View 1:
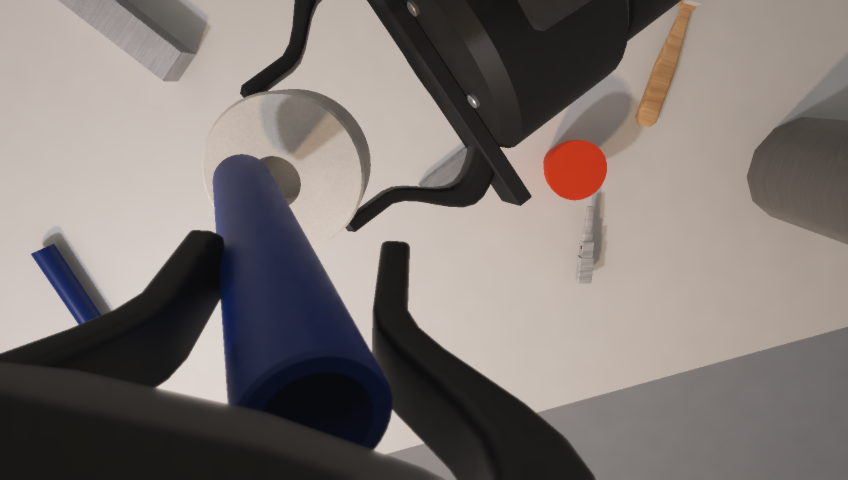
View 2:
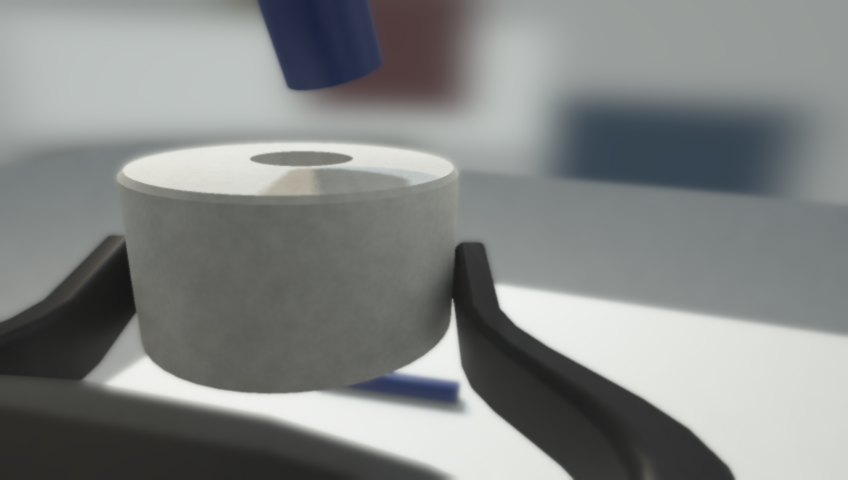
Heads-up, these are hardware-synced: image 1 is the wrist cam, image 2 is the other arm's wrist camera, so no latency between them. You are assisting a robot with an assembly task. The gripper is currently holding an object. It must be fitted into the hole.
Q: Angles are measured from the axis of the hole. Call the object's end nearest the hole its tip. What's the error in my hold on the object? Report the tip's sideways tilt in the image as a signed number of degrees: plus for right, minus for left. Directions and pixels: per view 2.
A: 16°

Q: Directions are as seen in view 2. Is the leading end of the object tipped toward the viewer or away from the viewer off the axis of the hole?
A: away

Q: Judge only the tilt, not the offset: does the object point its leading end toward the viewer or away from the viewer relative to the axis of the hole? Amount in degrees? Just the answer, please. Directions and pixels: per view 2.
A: 14° away

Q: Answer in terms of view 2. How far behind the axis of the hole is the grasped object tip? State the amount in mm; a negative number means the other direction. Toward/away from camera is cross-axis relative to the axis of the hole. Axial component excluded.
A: 1.7

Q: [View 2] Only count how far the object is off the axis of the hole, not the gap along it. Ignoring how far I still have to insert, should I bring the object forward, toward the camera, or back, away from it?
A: I should bring it forward.
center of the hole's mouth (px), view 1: (274, 182)
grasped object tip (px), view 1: (242, 182)
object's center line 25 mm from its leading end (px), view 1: (249, 204)
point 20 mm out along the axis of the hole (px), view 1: (255, 197)
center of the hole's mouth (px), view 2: (302, 158)
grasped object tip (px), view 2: (334, 72)
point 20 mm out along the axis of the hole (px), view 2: (297, 26)
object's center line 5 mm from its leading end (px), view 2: (325, 40)
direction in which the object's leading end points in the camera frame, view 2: [0.20, 0.81, 0.55]
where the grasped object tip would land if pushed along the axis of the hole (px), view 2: (336, 156)
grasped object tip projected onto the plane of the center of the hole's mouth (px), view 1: (256, 173)
